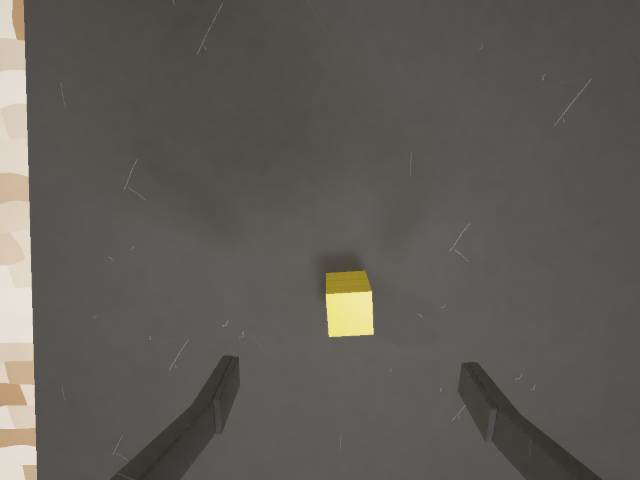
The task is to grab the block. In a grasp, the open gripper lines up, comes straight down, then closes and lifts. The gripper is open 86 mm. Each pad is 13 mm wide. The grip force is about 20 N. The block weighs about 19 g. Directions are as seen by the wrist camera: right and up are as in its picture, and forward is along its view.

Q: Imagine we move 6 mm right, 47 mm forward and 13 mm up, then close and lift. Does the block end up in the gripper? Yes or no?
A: No

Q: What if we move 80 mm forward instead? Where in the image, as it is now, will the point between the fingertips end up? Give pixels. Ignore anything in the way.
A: (338, 323)

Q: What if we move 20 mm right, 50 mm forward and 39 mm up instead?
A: (377, 263)

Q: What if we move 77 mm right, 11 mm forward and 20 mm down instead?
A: (528, 411)

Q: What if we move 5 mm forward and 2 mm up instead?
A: (347, 364)

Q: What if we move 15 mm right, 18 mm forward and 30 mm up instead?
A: (378, 291)

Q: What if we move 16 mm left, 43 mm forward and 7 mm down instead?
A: (310, 354)
